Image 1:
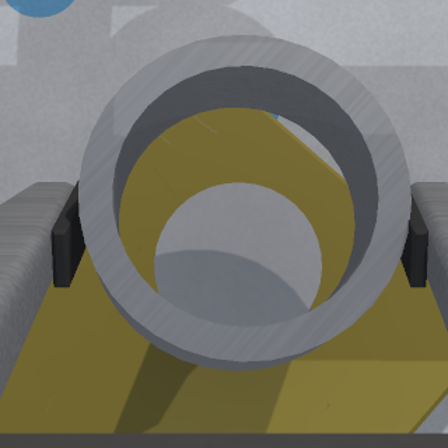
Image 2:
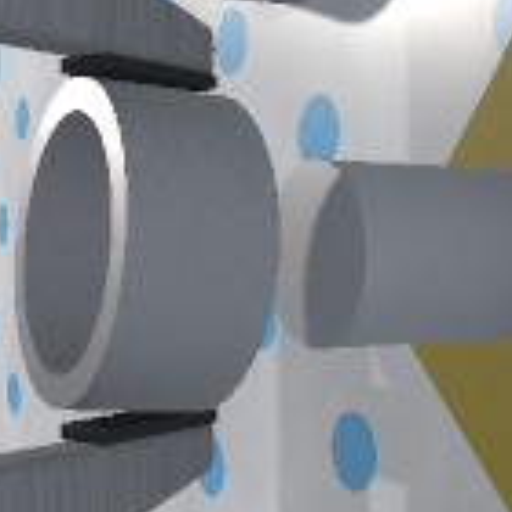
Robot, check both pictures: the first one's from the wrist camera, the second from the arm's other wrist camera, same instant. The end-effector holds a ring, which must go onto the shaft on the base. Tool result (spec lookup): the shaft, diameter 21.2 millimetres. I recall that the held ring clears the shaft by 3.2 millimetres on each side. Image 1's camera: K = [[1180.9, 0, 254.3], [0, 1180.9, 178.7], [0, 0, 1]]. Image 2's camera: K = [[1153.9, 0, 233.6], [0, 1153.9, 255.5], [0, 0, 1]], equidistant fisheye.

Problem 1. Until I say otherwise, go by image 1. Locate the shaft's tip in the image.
(238,264)
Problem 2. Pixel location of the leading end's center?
(237,221)
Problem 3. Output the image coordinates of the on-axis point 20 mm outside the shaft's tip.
(235,238)
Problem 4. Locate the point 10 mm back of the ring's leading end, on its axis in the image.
(242,204)
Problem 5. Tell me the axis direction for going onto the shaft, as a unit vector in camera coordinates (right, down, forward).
[0.00, 0.21, 0.98]
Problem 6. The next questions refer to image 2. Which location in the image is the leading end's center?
(202,253)
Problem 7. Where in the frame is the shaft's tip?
(312,254)
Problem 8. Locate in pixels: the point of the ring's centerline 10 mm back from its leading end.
(117,246)
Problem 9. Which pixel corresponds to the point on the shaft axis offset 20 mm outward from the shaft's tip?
(148,254)
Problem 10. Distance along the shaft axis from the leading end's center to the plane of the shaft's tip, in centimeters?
1.21 cm
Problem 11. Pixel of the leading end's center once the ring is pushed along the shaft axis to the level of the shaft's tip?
(297,253)
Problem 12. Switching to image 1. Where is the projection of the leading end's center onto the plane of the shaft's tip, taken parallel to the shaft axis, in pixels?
(239,238)
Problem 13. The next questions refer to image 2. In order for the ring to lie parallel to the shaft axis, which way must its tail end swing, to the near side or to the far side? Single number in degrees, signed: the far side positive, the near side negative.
0
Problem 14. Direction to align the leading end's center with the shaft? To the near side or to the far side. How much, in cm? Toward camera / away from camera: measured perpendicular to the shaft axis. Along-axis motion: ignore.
0.34 cm to the near side
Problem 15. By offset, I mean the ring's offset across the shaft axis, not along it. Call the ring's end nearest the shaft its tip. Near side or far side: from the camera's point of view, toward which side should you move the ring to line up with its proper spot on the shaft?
Near side
